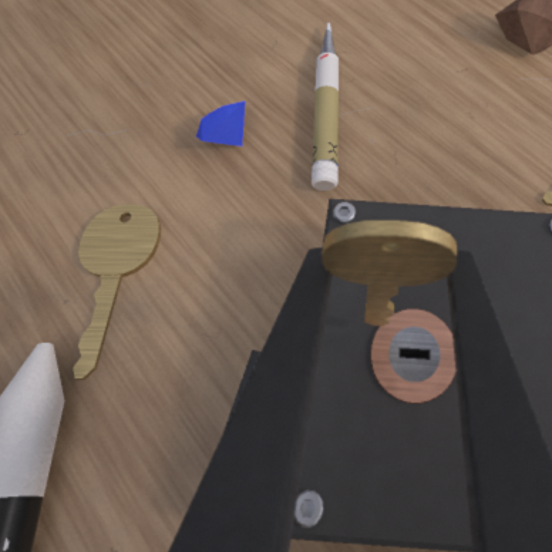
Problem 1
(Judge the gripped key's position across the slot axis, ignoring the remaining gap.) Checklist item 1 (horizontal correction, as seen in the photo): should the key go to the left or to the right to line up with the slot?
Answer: Right

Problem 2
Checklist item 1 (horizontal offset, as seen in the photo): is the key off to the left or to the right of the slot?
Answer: Left

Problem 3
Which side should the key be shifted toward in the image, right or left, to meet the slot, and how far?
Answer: Right, 9.5 mm

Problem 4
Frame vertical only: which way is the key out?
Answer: Toward the top

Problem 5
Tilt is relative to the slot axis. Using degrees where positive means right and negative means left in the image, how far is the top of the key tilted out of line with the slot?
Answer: 2.0°

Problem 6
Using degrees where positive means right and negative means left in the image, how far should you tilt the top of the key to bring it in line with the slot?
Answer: -2.0°
